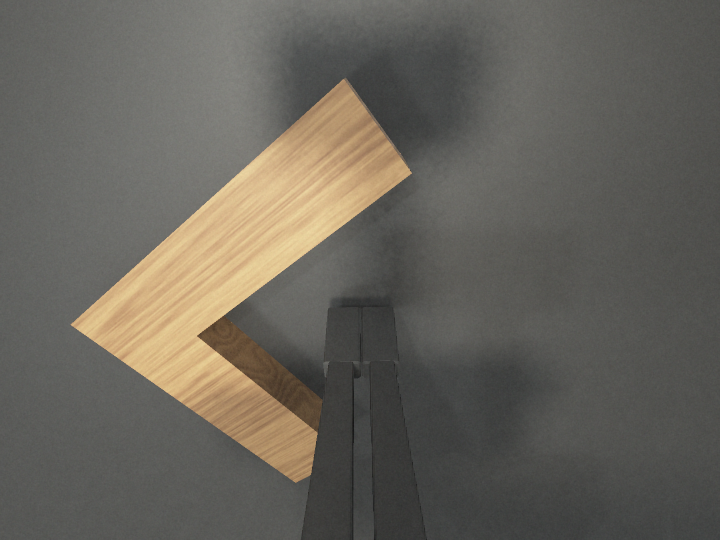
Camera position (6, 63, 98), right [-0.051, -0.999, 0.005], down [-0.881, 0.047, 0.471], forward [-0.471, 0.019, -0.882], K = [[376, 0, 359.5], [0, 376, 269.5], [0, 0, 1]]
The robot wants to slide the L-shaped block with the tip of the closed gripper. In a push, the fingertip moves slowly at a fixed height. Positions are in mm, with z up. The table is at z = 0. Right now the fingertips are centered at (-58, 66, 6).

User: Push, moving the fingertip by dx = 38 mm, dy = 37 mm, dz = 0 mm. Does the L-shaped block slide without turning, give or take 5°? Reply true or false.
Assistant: false

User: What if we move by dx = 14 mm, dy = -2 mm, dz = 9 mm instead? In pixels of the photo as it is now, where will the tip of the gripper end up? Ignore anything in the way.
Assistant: (367, 289)

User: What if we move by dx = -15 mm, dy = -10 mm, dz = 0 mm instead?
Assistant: (395, 350)

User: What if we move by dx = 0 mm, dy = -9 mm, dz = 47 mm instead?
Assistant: (409, 456)

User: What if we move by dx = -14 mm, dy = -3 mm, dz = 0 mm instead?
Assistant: (372, 351)

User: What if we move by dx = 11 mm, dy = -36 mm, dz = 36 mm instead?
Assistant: (542, 367)
